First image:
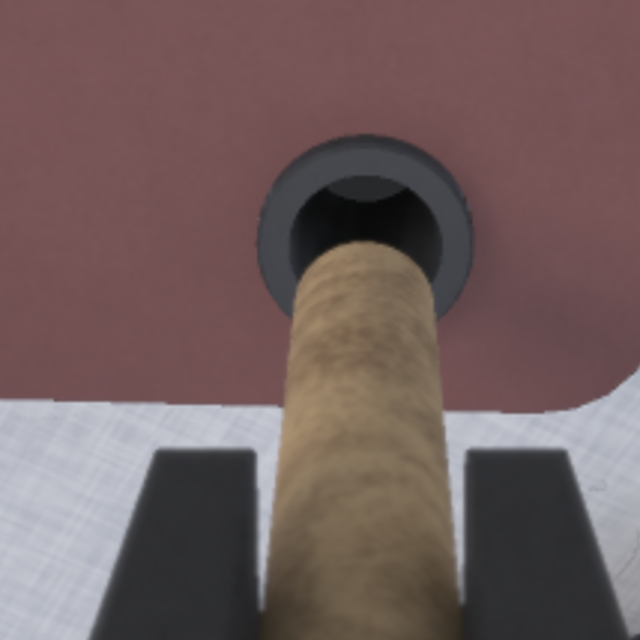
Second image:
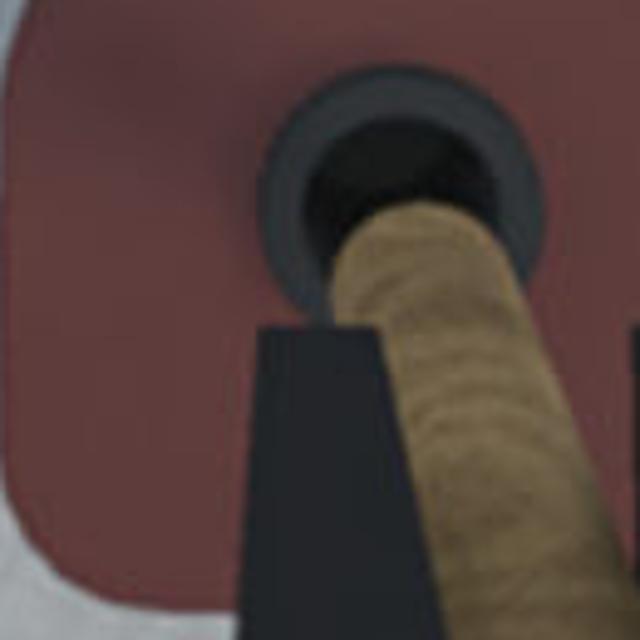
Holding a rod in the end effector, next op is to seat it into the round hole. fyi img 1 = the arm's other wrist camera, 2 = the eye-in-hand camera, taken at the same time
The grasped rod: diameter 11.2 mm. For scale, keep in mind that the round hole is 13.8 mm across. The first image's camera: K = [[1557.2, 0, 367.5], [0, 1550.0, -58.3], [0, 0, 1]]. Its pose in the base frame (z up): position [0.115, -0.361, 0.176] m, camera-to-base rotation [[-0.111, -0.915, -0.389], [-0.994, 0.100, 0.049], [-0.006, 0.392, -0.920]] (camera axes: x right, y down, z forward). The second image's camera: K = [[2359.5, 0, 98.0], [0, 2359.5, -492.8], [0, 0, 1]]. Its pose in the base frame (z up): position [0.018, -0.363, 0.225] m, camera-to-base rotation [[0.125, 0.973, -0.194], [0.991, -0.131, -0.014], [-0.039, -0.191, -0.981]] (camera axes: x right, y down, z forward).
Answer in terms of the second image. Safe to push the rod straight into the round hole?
Yes. It's lined up and straight, so slide it straight in.
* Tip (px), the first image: (364, 307)
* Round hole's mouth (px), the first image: (365, 247)
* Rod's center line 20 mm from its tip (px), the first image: (363, 435)
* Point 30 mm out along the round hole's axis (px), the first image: (364, 416)
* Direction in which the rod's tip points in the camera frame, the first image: [0.00, -0.20, 0.98]
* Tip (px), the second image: (422, 295)
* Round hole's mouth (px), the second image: (402, 216)
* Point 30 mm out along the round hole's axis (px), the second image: (449, 384)
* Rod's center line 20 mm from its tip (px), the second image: (459, 422)
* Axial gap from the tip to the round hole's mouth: 13.7 mm
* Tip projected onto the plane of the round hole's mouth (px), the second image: (403, 226)
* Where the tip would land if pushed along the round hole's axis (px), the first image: (364, 241)
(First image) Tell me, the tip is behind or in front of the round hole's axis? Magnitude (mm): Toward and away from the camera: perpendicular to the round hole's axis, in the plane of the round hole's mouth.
In front, 0.7 mm
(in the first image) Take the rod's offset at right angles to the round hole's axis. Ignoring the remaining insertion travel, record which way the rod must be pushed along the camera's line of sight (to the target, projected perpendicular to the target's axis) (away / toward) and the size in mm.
Away, 0.7 mm
